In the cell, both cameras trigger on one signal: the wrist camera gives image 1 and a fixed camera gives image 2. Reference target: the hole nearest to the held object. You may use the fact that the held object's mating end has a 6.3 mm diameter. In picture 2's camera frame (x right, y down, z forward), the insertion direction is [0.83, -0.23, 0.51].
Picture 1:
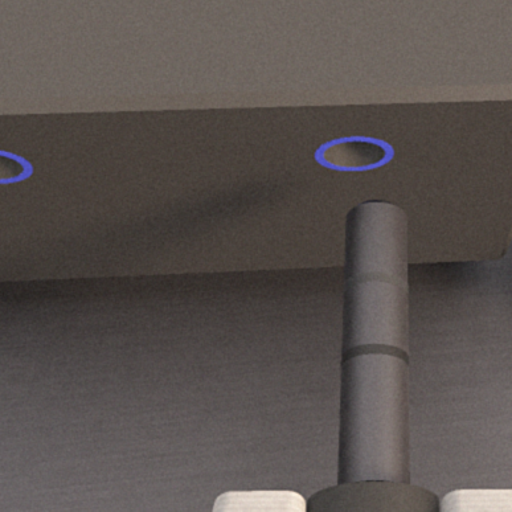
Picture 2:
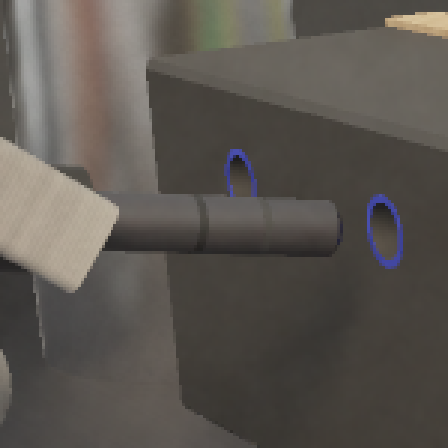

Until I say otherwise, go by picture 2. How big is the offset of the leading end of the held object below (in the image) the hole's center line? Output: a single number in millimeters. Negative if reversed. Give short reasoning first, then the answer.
Tip at (334, 229), hole at (385, 231)
Gap along the axis ≈ 7.5 mm
Pushed straight in, it lands at (392, 218)
Its miss has a component of 11.2 px toward the top of the picture
Scale that way ≈ 8.75 px/mm
Offset = 11.2 / 8.75 = 1.3 mm
=> -1.3
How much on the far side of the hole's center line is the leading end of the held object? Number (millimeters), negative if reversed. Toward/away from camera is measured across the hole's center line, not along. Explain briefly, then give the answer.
Picture 2: tip at (334, 229), hole at (385, 231)
Picture 1: tip at (376, 211), hole at (354, 154)
Let g be the gap along the axis, d the offset away from picture 2's camera, and s the offset downward in picture 2
s ≈ -1.3 mm
In picture 2 it looks 5.5 mm out along the axis: 0.89 g + 0.46 d = 5.5
In picture 1 it looks 2.1 mm across the axis (right is positive): -0.97 d + 0.23 s = 2.1
Solving: g = 7.5 mm, d = -2.5 mm
=> -2.5
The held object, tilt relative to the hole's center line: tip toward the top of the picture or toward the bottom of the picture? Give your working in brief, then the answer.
Tip at (334, 229)
20 mm back along its center line: (167, 223)
If it were straight, that would be at (172, 258)
The difference has a component of 35.8 px toward the top of the picture
At about 9.3 px/mm, that's 35.8 / 9.3 = 3.8 mm
Its rear end leans asin(3.8 / 20) = 11° that way, so its tip points toward the bottom of the picture
=> Down
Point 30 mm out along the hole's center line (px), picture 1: (365, 437)
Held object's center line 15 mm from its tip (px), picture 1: (375, 343)
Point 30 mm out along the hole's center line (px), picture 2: (145, 275)
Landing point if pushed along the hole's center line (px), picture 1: (373, 146)
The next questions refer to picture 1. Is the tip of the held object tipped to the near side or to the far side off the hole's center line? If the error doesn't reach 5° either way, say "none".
Far side
